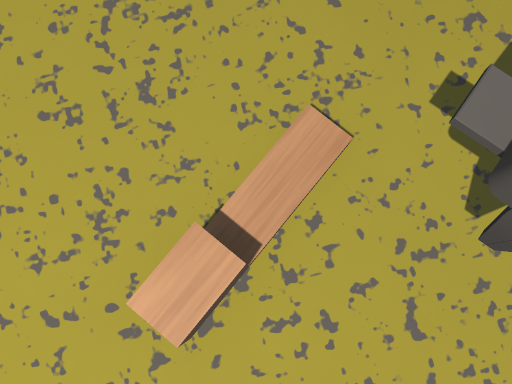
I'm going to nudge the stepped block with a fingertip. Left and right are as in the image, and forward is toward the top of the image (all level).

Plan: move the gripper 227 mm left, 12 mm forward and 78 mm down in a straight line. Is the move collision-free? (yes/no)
no
